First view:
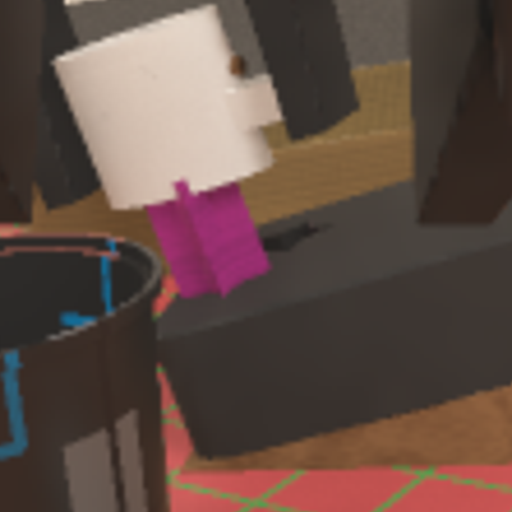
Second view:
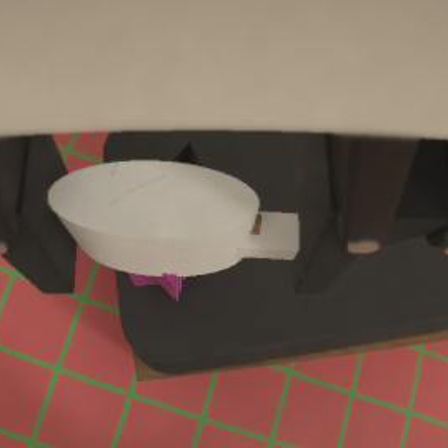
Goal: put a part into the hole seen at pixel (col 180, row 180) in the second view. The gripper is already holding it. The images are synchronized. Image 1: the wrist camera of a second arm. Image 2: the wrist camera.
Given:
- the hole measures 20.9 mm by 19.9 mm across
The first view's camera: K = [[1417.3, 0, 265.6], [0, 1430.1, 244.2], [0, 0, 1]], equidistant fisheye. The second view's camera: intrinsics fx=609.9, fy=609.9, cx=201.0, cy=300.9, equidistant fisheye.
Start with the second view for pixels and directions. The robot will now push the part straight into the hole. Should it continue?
No. Tilt the part's tail end 3.7° farther from the camera, pivoting on its tip. Roll it 11.5° counterclockwise, as seen from its tail end. Shift the part 6.2 mm right and 21.8 mm farther from the camera. Then guide it straight in.

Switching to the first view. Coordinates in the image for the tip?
[228, 279]

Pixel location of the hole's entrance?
[281, 240]

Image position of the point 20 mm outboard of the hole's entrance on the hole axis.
[247, 145]

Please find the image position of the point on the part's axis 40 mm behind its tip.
[148, 77]

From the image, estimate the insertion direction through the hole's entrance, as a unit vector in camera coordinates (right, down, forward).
[0.34, 0.92, 0.21]

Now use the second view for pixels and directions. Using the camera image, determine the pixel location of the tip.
[167, 265]

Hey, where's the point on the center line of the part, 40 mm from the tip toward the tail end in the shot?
[155, 214]

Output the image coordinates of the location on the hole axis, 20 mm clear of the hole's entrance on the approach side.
[176, 143]

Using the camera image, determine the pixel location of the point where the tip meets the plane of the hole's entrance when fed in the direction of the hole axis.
[168, 266]

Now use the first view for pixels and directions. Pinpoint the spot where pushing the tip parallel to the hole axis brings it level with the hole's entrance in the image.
[229, 283]
